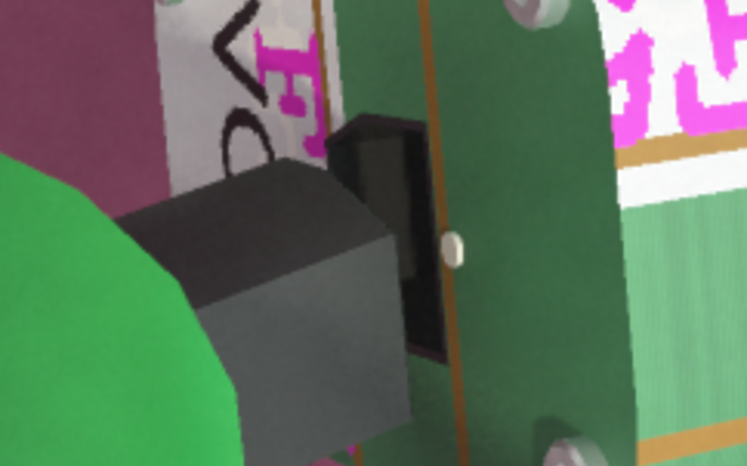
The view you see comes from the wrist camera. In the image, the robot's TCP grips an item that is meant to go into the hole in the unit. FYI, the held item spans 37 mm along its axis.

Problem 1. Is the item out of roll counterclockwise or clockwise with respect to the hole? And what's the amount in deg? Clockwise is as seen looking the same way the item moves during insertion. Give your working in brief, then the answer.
Across its tip, its midline runs from [339, 177] to [359, 360]
Matched to the hole, that would run from [320, 165] to [378, 374]
So it's rolled about 22° clockwise
So: 22 degrees clockwise
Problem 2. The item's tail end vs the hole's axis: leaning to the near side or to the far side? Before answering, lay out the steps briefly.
If it were straight, the item would be seen about 67° from end-on
It's seen about 70° from end-on
Its tail end leans 70 - 67 = 3° to the far side, so its tip points to the near side
So: Far side
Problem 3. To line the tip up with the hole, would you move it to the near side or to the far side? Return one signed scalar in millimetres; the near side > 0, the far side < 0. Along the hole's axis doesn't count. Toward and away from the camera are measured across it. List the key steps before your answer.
Tip at [349, 270], hole at [382, 230]
Gap along the axis ≈ 5.9 mm
Pushed straight in, it lands at [441, 254]
Its miss has a component of 53.6 px to the near side
Scale that way ≈ 7.11 px/mm
Offset = 53.6 / 7.11 = 7.5 mm
So: -7.5
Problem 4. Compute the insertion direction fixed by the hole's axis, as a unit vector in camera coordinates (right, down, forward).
[0.90, -0.11, 0.43]
